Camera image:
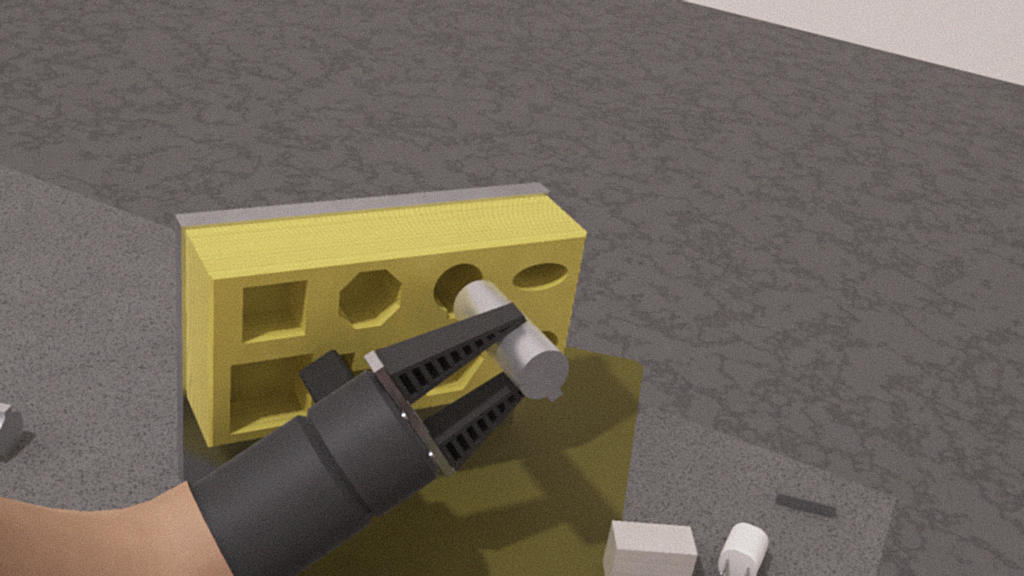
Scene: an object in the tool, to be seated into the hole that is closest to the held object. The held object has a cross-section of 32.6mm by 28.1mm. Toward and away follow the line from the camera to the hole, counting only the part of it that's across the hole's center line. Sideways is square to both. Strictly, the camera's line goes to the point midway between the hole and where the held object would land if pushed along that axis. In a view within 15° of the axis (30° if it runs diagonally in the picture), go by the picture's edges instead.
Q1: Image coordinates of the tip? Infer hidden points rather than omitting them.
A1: [476, 303]
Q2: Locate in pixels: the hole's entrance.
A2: [458, 287]
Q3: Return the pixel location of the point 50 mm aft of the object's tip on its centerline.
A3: [518, 347]
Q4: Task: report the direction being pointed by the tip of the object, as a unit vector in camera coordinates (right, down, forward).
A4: [-0.46, -0.45, 0.77]
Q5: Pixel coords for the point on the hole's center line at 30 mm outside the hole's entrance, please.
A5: [481, 314]
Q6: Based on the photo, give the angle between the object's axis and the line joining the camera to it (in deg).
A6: 39.3°
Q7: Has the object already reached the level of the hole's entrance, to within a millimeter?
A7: no
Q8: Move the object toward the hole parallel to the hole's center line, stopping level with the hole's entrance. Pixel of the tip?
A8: [462, 286]
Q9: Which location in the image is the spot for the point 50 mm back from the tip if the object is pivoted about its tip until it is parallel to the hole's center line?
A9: [518, 351]
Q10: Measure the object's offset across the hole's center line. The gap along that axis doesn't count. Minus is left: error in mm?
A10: 2.1 mm
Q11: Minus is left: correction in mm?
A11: -2.1 mm
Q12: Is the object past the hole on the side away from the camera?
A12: Yes
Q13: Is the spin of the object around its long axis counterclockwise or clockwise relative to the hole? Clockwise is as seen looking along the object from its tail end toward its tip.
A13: counterclockwise
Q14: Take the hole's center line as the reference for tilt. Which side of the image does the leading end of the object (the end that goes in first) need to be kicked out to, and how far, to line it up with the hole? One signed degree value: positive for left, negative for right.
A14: -1.7°
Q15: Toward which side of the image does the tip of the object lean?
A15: Left
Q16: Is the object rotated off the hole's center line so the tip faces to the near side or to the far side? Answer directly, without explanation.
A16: far side
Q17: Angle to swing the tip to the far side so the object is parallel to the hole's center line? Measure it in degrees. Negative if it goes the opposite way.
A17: -1.9
